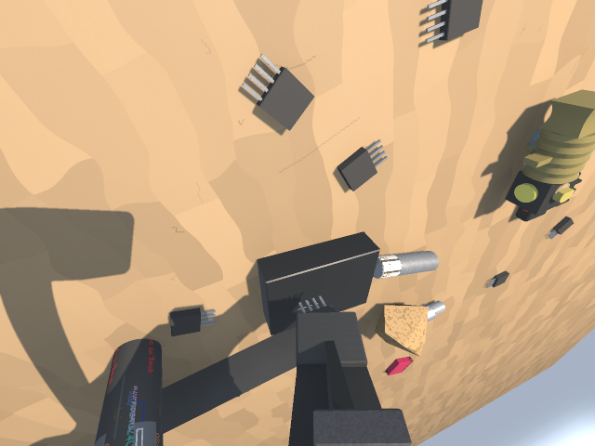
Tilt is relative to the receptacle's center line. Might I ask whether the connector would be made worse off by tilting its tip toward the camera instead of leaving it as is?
No
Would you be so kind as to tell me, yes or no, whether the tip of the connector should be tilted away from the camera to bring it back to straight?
No
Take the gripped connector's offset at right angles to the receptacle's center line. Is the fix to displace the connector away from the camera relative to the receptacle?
Yes
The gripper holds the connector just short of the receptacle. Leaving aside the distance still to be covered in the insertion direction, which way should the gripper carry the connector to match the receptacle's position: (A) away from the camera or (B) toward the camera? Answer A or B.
A
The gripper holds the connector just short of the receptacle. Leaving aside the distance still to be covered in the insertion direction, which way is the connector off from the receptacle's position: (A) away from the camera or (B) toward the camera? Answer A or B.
B
